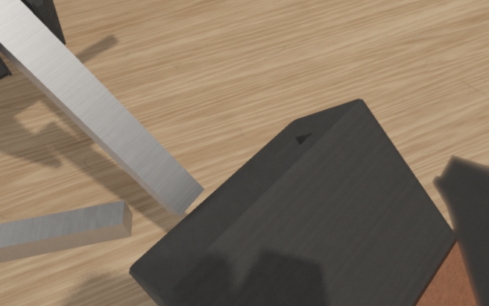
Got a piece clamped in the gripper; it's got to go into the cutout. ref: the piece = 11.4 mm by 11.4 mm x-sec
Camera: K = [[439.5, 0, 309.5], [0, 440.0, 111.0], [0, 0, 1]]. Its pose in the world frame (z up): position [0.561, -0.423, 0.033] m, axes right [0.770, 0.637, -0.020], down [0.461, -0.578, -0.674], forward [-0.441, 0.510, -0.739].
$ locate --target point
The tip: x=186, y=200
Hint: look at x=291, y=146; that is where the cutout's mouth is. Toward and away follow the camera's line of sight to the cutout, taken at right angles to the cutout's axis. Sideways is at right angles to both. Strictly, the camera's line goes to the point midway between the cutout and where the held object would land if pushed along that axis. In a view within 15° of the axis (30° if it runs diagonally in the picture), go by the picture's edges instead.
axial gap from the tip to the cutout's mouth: 4.1 mm
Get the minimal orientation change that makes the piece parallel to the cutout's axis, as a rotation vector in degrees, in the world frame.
[-5, -8, -5]
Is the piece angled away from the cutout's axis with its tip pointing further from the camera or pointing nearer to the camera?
further
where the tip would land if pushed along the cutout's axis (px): x=194, y=210
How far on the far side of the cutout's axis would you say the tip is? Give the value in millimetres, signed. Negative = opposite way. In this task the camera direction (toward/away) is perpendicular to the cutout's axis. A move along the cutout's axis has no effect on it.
16.9
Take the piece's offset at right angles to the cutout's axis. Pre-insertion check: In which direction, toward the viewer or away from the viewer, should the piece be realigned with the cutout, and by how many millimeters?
Toward the viewer, 16.9 mm
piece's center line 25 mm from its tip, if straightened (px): x=138, y=143
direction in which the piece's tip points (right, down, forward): [0.57, 0.74, 0.36]
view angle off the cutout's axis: 77 degrees
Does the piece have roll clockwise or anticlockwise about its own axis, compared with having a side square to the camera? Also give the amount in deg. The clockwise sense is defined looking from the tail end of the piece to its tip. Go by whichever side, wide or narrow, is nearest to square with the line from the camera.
anticlockwise, 11 degrees
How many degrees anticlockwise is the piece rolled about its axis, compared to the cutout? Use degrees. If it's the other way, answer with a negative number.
0
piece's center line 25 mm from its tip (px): x=133, y=148
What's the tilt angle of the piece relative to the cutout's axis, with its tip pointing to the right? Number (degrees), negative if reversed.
4
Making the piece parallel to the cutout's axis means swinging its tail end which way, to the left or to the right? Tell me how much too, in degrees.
right, 4 degrees
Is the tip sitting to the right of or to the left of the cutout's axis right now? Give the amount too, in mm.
left, 37.5 mm
